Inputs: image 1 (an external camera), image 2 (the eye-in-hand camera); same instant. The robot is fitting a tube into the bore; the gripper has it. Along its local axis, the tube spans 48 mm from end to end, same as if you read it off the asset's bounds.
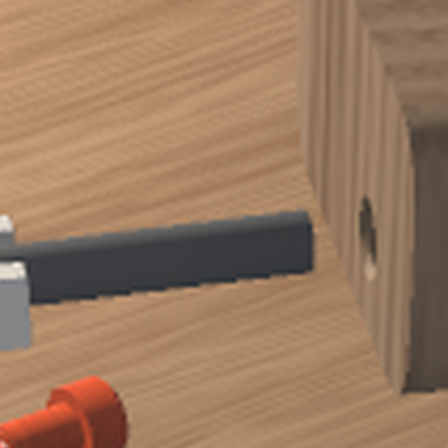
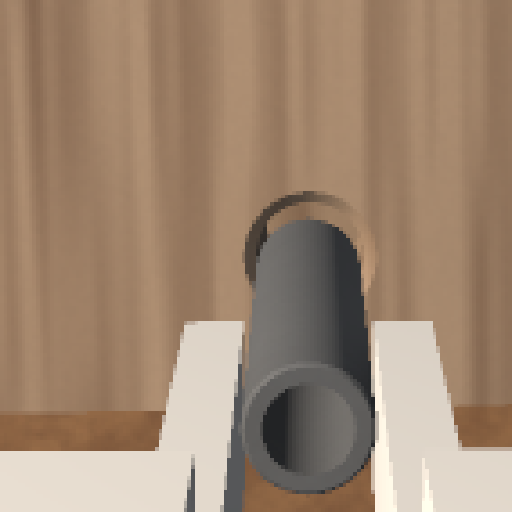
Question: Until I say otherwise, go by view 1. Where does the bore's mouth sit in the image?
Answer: [368, 237]

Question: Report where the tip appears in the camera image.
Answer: [309, 241]

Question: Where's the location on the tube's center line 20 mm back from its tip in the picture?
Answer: [159, 259]

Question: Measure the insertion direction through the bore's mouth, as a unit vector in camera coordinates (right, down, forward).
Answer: [0.99, -0.09, 0.13]

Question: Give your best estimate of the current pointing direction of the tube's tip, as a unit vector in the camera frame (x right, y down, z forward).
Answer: [0.98, -0.13, 0.12]

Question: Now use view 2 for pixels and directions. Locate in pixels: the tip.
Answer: [308, 270]

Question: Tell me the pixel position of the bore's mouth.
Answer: [310, 257]

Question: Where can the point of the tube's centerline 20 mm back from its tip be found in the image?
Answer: [308, 325]

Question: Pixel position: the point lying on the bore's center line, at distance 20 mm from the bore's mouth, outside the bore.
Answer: [306, 298]

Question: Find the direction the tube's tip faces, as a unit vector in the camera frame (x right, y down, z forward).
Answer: [-0.01, -0.19, 0.98]

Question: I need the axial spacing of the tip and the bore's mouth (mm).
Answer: 7.9

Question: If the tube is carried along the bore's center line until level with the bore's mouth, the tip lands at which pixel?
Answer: [309, 254]

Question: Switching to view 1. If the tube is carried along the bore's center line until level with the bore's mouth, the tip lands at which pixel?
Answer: [368, 236]

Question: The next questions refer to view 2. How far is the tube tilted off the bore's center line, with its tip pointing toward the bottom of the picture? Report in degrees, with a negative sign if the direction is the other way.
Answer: -2.4

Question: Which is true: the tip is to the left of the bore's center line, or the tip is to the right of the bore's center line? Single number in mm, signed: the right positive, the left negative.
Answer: 0.0

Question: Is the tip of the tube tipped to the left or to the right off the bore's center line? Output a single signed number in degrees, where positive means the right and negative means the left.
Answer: -0.9

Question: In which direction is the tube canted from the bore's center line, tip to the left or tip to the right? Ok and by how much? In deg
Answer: 0.9° left

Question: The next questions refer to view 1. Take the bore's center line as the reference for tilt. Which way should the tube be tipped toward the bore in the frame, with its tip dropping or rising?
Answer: dropping
